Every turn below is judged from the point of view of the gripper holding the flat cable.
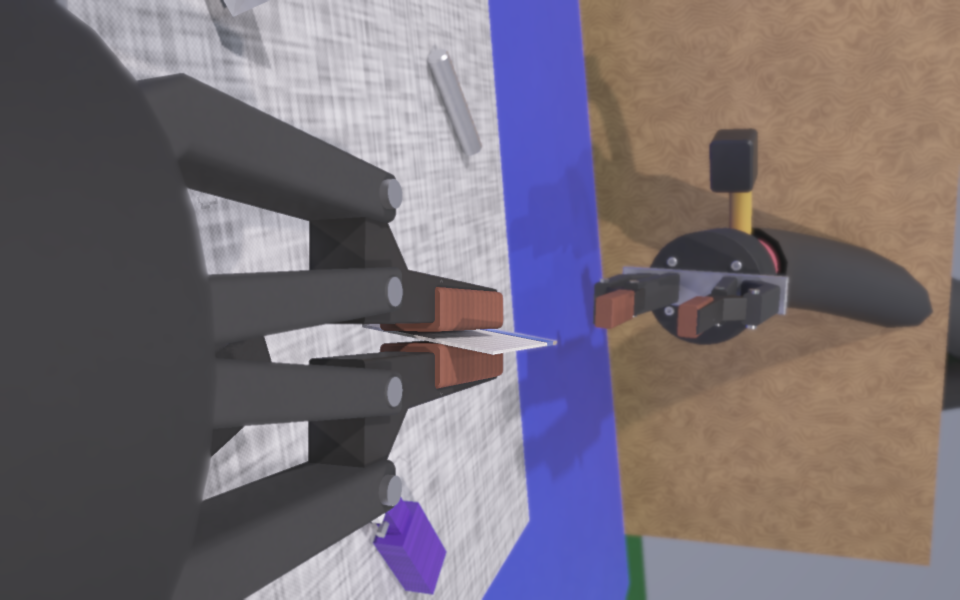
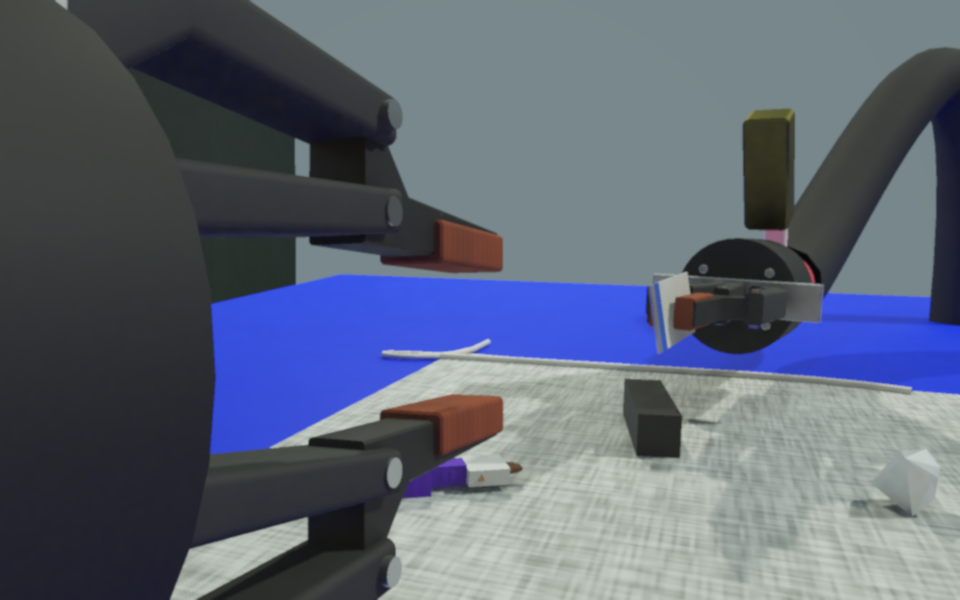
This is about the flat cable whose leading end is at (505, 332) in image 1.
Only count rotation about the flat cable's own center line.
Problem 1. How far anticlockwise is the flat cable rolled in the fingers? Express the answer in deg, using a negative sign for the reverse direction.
-10

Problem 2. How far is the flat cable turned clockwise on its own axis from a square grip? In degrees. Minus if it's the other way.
10

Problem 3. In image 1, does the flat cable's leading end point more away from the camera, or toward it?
away

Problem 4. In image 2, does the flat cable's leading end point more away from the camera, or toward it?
toward
